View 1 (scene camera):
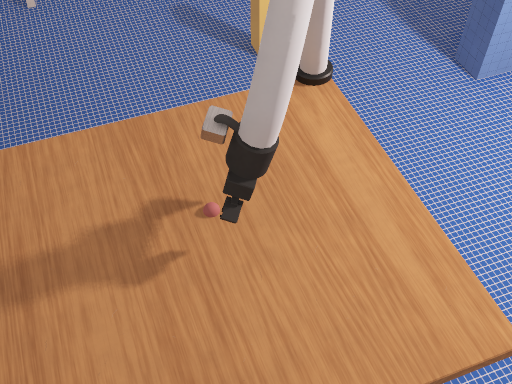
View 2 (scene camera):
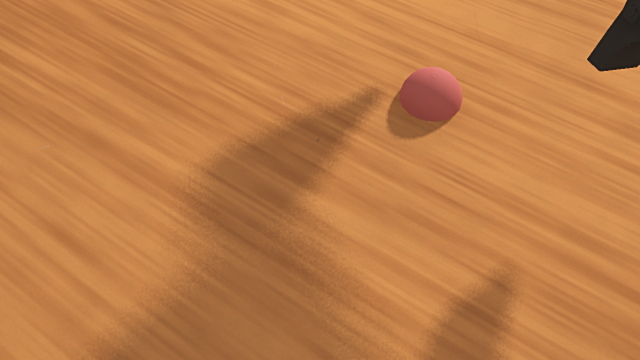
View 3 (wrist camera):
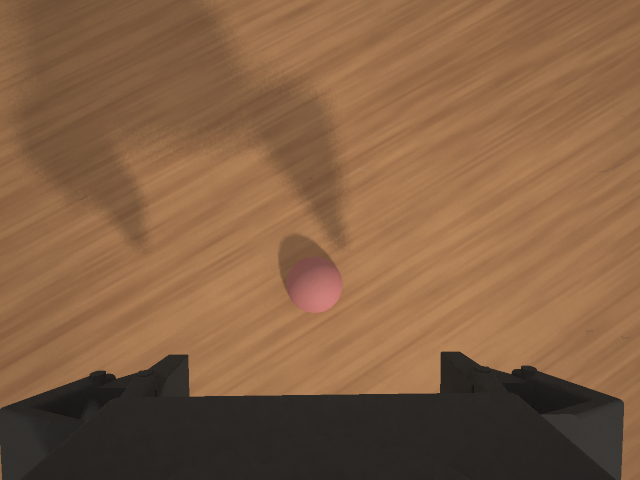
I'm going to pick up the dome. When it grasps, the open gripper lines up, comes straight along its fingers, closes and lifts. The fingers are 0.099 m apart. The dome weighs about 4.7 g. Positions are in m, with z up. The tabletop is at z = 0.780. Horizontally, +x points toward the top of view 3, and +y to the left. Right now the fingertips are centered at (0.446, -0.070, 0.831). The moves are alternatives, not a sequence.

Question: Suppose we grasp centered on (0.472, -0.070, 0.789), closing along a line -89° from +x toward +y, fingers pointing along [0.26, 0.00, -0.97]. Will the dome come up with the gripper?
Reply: No

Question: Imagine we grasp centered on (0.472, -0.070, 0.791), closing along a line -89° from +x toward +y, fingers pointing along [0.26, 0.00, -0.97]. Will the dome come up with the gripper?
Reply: No.

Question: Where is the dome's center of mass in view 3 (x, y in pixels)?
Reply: (314, 283)

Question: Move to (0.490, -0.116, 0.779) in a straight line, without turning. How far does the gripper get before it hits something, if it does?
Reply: About 0.067 m
